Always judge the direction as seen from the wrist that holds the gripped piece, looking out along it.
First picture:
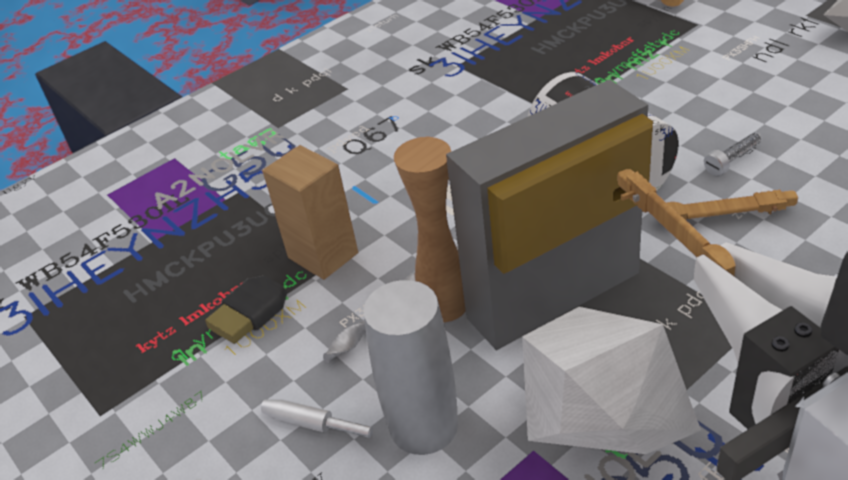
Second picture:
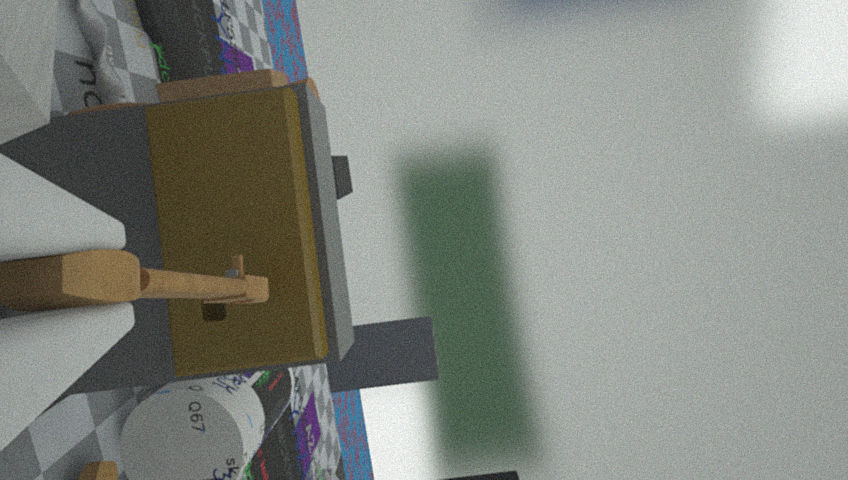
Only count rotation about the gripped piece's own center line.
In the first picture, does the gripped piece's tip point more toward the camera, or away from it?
Away
